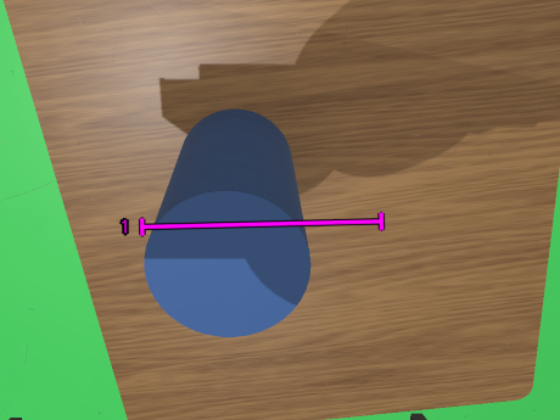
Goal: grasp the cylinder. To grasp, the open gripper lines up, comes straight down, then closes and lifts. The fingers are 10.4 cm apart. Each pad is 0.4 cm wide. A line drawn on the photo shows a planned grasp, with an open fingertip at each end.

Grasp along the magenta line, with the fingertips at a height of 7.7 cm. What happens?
It's held firmly, and lifts cleanly.
